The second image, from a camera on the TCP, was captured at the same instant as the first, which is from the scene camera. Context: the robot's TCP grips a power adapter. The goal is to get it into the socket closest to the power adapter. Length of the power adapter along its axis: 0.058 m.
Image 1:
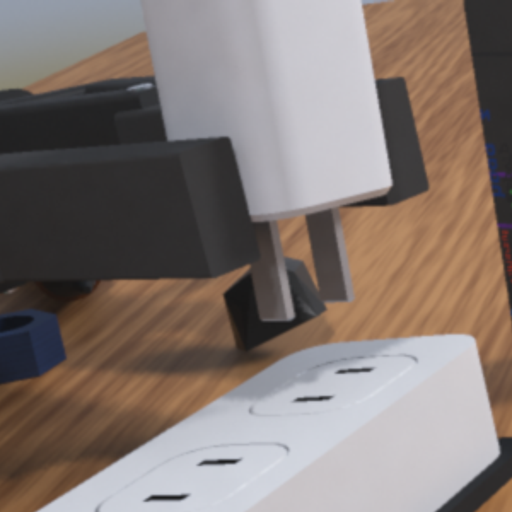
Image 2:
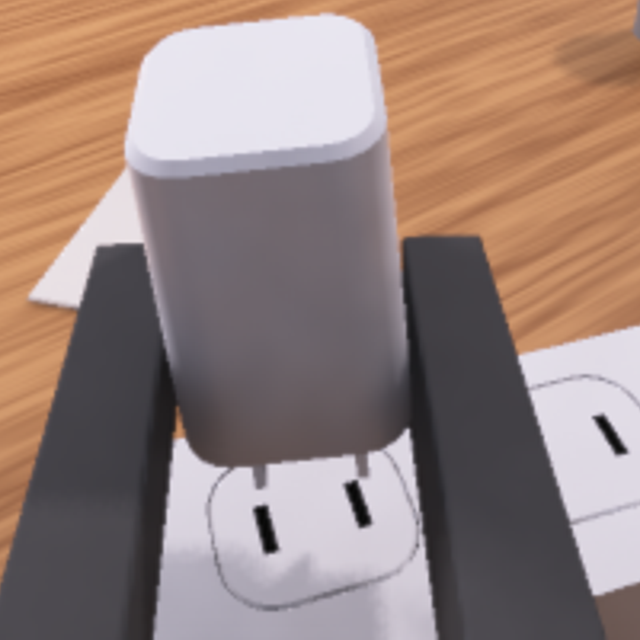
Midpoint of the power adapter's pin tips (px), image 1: [308, 310]
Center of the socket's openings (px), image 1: [334, 384]
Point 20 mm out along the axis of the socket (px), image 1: [303, 261]
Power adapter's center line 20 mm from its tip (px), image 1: [284, 182]
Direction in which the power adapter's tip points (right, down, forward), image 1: [0.15, 0.96, 0.22]
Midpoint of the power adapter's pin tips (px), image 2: [312, 462]
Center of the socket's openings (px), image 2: [312, 516]
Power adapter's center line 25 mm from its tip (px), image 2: [290, 314]
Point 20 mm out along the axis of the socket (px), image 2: [311, 404]
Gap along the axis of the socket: 12.0 mm
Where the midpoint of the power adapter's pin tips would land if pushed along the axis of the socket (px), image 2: [312, 528]
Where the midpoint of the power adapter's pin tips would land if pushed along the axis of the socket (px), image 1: [326, 384]
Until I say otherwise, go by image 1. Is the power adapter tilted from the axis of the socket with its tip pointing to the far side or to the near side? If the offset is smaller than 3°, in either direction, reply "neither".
Near side
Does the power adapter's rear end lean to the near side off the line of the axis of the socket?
No
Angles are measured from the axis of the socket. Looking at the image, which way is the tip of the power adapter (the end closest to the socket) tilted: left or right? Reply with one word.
left
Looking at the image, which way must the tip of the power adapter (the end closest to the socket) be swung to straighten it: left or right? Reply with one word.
right
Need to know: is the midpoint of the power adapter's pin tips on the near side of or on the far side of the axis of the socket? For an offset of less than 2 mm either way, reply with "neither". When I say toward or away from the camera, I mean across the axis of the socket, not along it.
neither
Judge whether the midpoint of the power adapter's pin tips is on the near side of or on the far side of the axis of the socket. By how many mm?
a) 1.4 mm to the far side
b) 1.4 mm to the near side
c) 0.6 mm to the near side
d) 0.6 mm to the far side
a
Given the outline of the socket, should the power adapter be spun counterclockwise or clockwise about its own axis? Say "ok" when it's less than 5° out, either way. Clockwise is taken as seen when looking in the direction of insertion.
Counterclockwise
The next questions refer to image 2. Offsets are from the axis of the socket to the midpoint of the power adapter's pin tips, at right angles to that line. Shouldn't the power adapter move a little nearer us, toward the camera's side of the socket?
No
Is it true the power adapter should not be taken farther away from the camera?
No
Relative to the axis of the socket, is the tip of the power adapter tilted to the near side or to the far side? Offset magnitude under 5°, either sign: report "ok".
ok
